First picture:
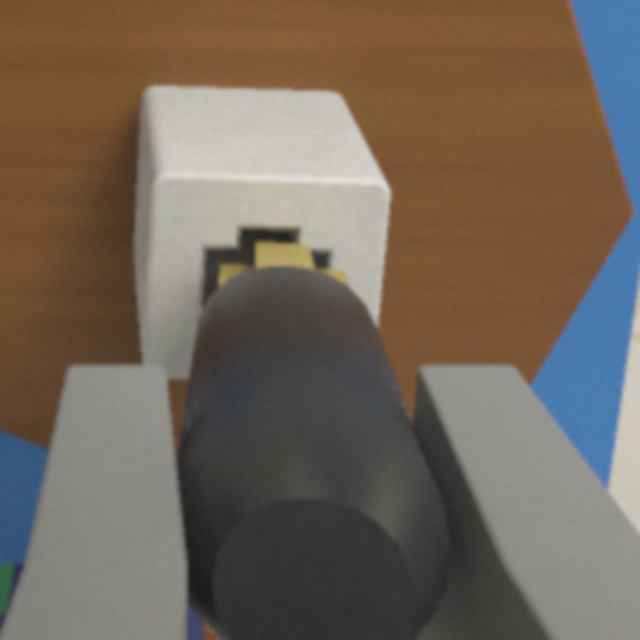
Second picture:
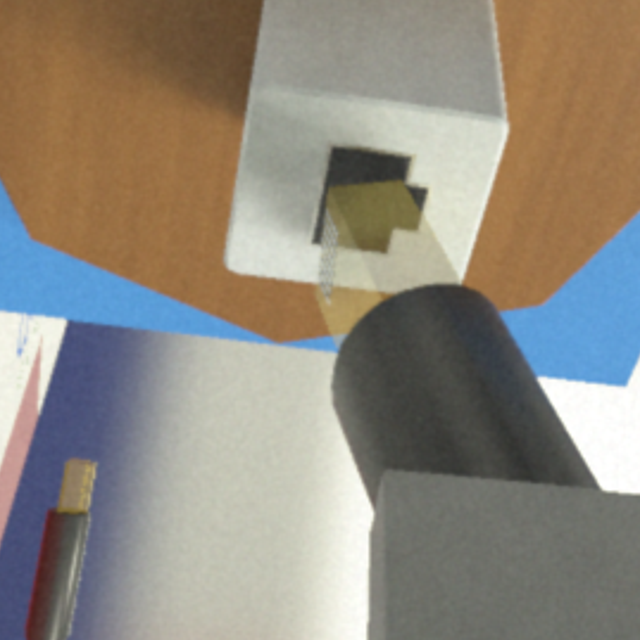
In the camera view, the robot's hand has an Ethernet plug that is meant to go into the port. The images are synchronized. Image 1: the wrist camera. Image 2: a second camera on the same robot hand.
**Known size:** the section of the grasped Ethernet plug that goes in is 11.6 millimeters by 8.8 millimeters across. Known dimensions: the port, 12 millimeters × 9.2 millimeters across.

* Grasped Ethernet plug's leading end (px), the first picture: (281, 302)
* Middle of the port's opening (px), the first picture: (265, 282)
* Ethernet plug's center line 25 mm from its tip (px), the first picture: (291, 388)
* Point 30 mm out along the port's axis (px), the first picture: (325, 506)
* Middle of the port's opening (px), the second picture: (360, 201)
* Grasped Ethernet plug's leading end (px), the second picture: (357, 236)
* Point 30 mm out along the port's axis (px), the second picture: (349, 507)
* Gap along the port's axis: 3 mm
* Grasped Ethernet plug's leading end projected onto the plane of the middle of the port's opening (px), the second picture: (358, 210)
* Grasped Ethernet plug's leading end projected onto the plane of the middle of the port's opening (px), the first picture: (276, 283)

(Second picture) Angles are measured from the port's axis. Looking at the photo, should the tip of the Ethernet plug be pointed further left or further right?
It should be pointed further right.

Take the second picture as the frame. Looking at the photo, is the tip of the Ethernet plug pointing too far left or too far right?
It's pointing too far left.

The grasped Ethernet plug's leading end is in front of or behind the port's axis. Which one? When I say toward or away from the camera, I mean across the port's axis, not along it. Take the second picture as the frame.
Behind

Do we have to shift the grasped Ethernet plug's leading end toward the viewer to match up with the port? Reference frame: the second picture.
Yes

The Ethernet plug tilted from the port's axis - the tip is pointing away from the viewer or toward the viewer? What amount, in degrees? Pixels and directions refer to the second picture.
Away, 6°

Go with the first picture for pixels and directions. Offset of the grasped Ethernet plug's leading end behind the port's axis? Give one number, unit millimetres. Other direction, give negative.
0

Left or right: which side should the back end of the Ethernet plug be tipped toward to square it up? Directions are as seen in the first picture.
Right

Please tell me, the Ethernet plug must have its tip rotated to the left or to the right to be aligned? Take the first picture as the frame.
To the left.
